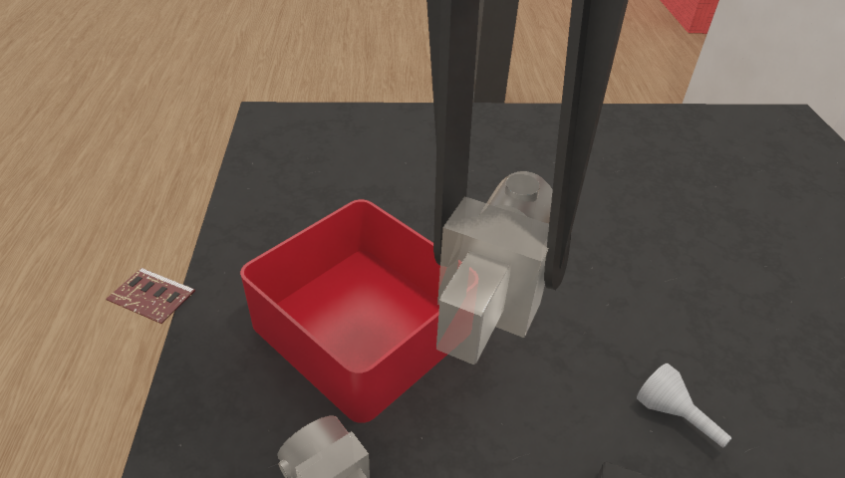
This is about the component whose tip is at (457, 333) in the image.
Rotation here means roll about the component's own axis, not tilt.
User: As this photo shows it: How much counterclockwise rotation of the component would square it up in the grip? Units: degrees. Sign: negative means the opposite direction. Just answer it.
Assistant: +11
